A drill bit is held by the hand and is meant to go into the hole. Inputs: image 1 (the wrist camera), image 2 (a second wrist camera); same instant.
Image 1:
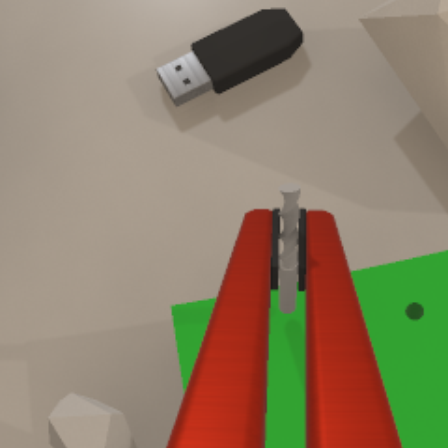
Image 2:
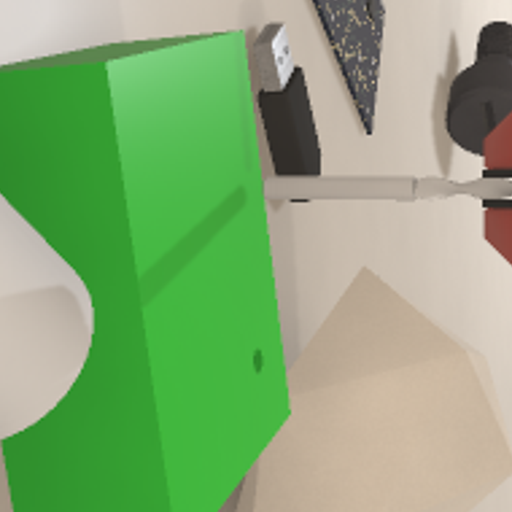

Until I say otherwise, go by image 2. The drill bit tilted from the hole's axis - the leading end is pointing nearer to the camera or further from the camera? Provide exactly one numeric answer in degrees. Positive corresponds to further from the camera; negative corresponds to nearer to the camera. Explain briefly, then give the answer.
If it were straight, the drill bit would be seen about 71° from end-on
It's seen about 72° from end-on
Its rear end leans 72 - 71 = 1° further from the camera, so its leading end points nearer to the camera
=> -1

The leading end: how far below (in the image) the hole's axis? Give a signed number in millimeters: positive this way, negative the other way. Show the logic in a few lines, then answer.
Leading end at (265, 188), hole at (258, 360)
Gap along the axis ≈ 2.5 mm
Pushed straight in, it lands at (250, 189)
Its miss has a component of 171.8 px toward the top of the picture
Scale that way ≈ 6.2 px/mm
Offset = 171.8 / 6.2 = 27.7 mm
=> -27.7

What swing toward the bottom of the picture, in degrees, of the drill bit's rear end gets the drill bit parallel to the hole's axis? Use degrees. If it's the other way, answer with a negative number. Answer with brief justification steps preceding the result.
Leading end at (265, 188)
30 mm back along its center line: (449, 188)
If it were straight, that would be at (448, 177)
The difference has a component of 10.7 px toward the bottom of the picture
At about 6.45 px/mm, that's 10.7 / 6.45 = 1.7 mm
Its rear end leans asin(1.7 / 30) = 3° that way, so its leading end points toward the top of the picture
=> -3
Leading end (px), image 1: (287, 306)
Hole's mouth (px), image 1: (414, 311)
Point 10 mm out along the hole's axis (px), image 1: (418, 295)
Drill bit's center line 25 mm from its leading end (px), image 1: (288, 261)
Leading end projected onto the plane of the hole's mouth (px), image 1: (287, 310)

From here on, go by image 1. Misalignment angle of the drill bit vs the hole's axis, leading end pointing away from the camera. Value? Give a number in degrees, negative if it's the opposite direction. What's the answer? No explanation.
-1
